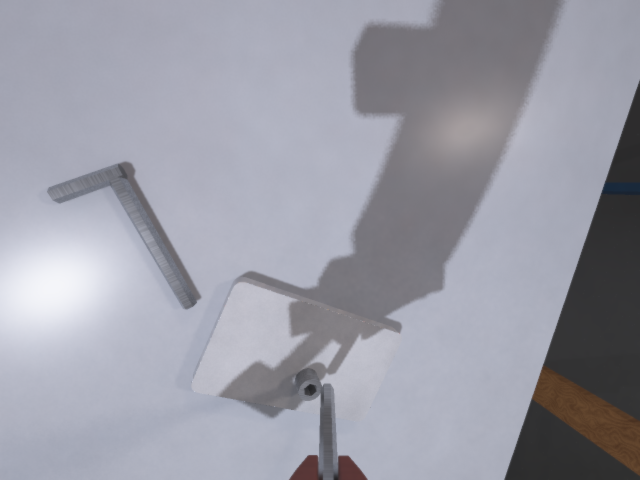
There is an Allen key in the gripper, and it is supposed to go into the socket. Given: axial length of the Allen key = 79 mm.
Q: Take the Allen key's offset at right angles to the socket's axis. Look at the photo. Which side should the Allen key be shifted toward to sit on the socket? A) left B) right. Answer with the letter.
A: A
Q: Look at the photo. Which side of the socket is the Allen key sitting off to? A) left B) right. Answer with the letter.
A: B
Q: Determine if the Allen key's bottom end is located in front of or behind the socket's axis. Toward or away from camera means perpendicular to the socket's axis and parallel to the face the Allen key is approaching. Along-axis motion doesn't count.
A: behind
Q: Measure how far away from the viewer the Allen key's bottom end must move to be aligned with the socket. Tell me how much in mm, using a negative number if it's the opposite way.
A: -4.0
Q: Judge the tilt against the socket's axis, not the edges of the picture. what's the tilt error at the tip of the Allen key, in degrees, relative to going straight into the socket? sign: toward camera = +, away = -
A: -13°
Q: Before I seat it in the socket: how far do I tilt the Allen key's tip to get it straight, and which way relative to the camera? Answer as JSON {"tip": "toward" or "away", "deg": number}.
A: {"tip": "toward", "deg": 13}
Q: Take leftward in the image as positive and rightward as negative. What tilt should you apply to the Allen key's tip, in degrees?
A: 14°
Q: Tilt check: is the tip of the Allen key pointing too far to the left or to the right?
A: right
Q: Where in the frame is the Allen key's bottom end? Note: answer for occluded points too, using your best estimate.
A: (327, 388)
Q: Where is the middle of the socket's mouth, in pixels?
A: (310, 390)
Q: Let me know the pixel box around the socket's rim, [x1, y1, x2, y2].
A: [304, 384, 316, 396]
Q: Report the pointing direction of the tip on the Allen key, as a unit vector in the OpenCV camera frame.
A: [0.02, -0.07, 1.00]
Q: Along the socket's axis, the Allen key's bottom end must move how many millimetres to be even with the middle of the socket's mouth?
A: 1.2 mm
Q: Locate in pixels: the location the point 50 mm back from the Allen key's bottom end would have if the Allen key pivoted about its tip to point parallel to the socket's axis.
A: (363, 466)
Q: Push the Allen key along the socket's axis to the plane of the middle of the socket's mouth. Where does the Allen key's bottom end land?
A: (326, 387)
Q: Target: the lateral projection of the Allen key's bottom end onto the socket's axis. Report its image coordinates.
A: (311, 391)
